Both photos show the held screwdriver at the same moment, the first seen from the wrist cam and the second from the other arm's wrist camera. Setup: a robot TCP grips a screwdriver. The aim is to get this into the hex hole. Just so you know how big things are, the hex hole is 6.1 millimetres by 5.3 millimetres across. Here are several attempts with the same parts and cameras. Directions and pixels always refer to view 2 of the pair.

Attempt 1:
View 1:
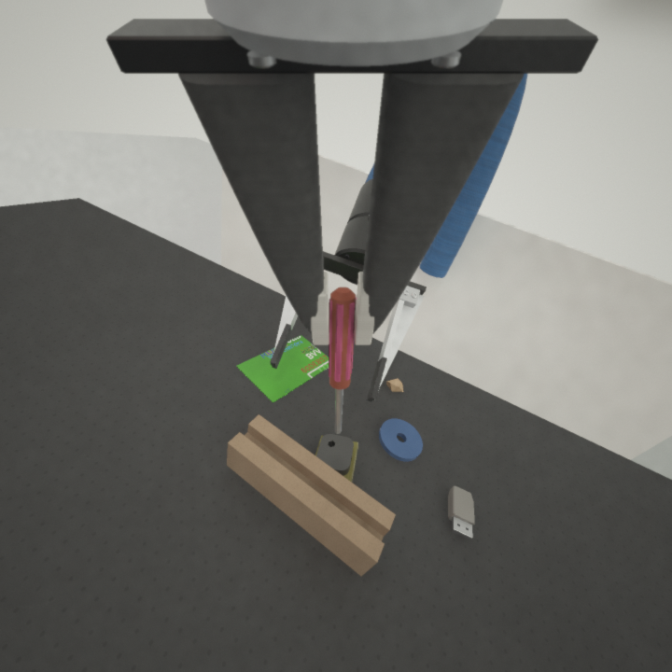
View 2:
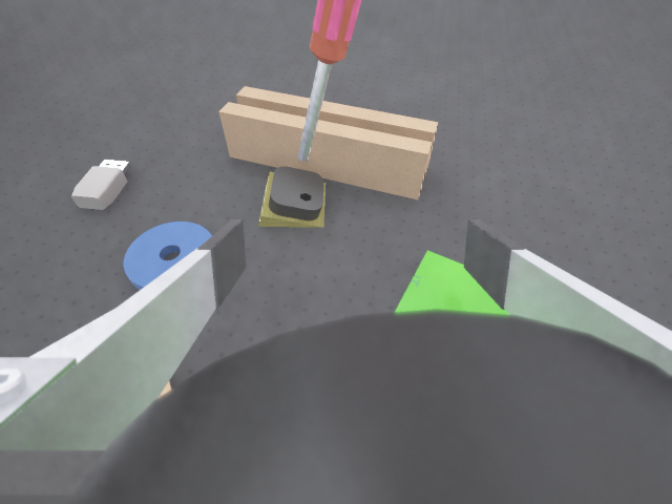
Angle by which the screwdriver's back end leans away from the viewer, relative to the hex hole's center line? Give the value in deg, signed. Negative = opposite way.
-1

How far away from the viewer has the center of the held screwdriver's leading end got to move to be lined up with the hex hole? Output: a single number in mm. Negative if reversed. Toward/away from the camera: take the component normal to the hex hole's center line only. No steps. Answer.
-2.1

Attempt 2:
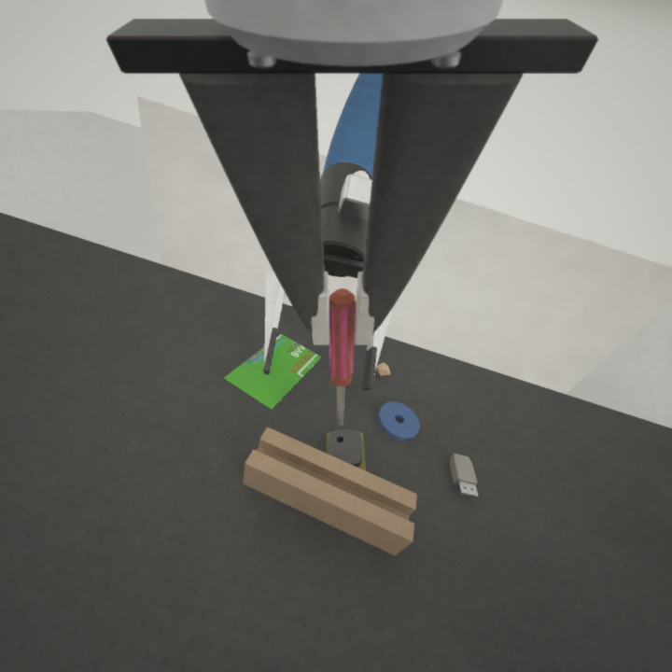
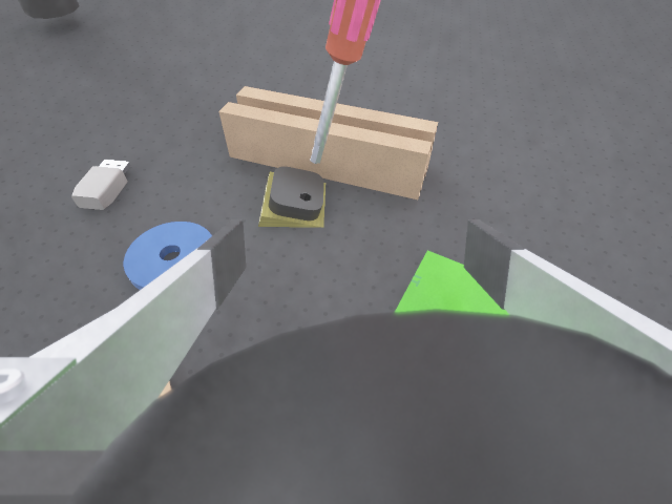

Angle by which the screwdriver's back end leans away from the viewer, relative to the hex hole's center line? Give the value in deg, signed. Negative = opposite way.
0

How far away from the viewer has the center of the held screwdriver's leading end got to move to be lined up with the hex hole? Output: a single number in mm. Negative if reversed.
0.0

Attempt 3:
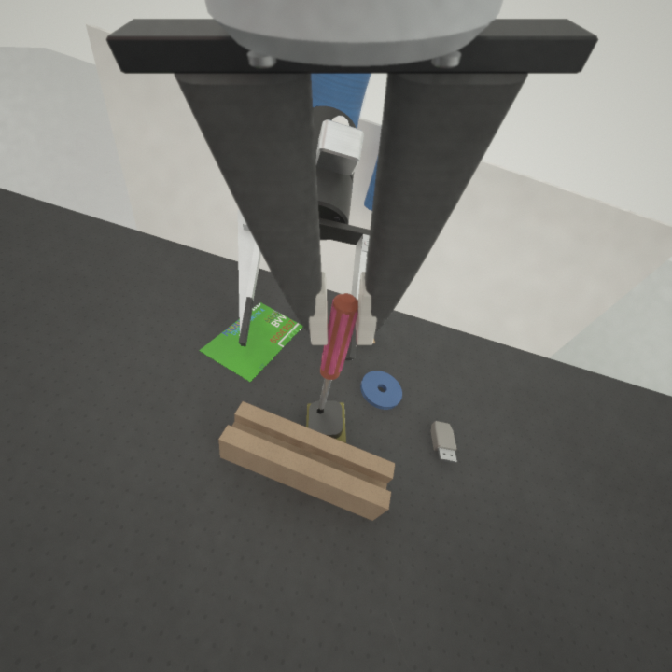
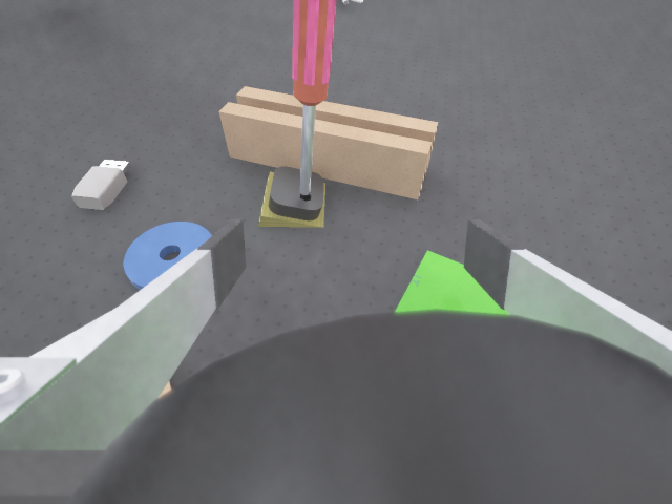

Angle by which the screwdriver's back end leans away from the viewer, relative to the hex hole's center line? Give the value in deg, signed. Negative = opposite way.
1

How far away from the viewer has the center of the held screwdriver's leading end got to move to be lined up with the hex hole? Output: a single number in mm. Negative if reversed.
1.4

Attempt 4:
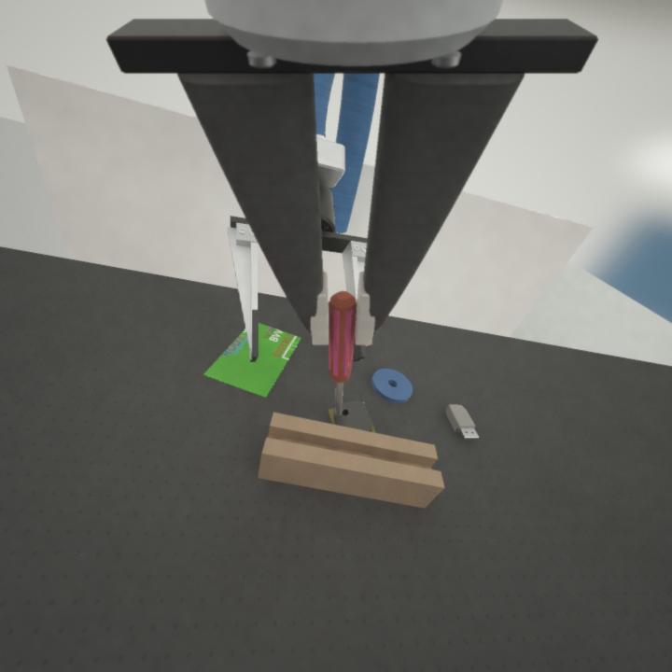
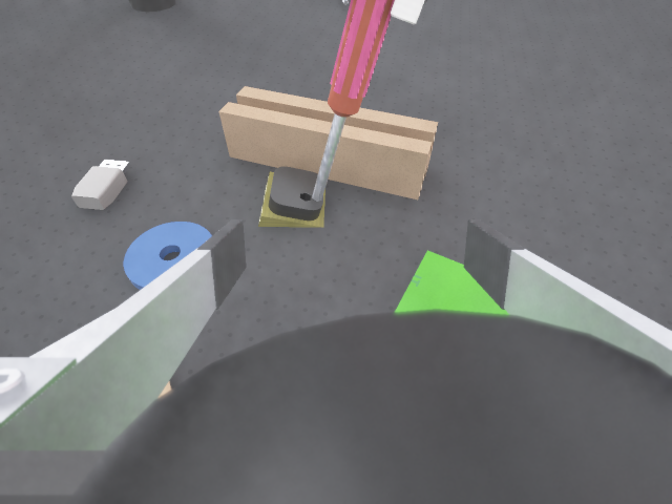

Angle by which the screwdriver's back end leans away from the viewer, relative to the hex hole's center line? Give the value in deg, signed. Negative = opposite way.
4
